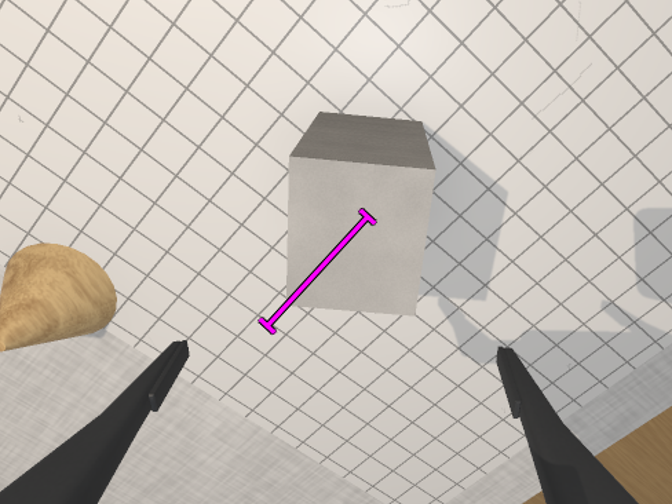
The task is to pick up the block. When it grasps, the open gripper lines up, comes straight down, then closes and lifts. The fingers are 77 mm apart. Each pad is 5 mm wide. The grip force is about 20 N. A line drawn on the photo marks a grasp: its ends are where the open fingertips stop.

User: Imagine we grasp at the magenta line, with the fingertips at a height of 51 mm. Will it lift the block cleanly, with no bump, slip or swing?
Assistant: No
